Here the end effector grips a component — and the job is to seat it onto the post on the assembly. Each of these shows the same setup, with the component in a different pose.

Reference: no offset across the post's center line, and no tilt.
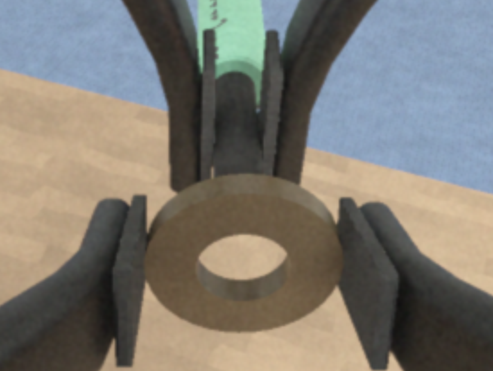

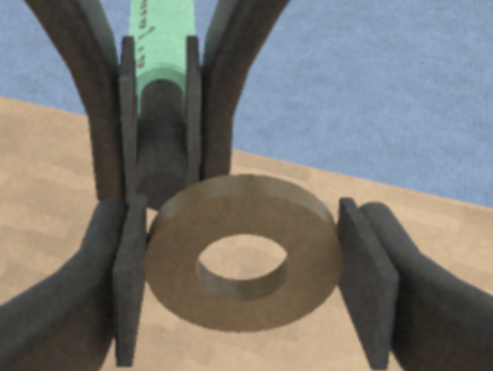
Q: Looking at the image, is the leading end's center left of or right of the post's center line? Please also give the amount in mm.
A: right, 10.9 mm
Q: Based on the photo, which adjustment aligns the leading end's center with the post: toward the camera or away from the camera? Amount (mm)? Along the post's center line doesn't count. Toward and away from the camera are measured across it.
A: toward, 1.2 mm
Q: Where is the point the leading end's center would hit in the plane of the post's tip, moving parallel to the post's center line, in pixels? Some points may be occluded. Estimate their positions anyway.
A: (235, 194)

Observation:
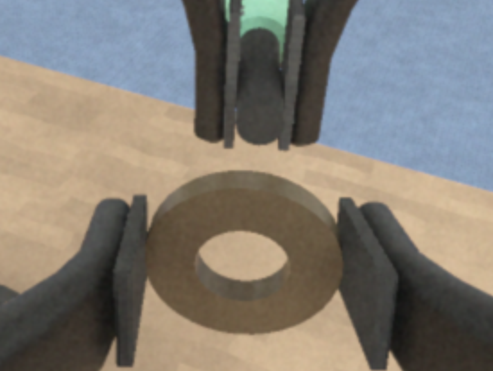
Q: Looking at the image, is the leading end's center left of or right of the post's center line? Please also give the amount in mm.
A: left, 2.4 mm
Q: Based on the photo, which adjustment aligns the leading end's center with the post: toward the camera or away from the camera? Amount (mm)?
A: toward, 3.7 mm
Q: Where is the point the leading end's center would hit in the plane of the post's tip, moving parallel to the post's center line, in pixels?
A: (244, 145)

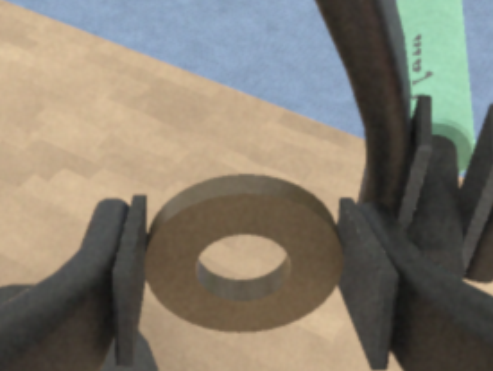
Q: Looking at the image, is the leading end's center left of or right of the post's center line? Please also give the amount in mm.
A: left, 26.1 mm
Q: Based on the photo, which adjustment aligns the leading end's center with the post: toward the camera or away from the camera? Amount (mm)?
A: away, 2.9 mm
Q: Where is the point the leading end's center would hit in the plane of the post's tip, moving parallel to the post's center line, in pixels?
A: (245, 234)

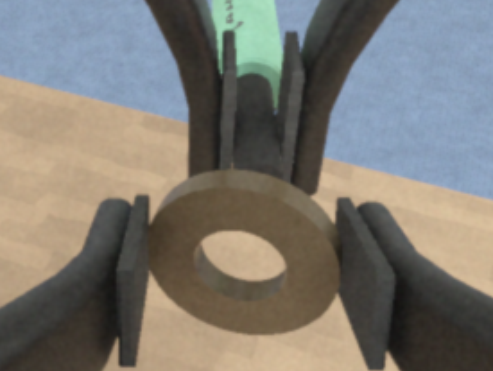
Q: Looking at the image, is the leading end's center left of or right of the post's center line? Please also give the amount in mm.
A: left, 2.5 mm
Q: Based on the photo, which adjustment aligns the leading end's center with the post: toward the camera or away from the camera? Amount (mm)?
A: away, 0.3 mm
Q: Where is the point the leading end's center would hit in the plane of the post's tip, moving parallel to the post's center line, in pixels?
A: (242, 183)
